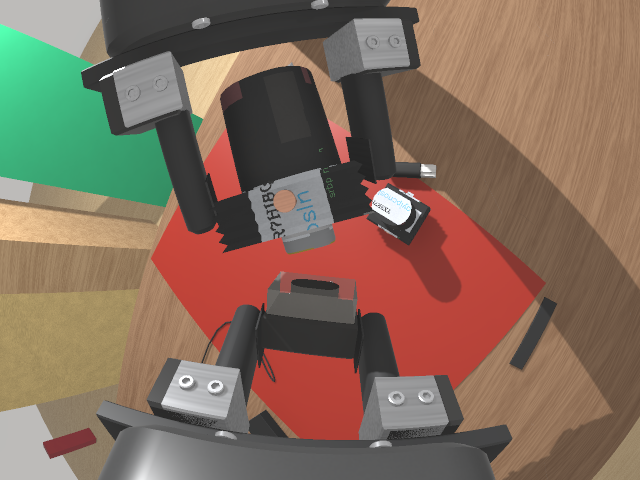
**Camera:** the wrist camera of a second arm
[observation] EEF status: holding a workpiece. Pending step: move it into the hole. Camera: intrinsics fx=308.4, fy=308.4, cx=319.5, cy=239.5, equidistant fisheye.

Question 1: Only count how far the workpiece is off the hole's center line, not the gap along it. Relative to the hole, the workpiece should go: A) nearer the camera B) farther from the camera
B

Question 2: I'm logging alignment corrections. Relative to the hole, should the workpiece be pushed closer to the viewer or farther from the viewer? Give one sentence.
It should be pushed farther from the viewer.

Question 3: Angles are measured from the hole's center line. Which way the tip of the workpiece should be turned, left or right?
It should be turned to the left.

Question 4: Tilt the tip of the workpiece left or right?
Left

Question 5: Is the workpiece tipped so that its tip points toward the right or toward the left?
Its tip points toward the right.

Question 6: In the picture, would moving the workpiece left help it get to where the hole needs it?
No

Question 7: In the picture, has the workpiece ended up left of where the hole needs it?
Yes
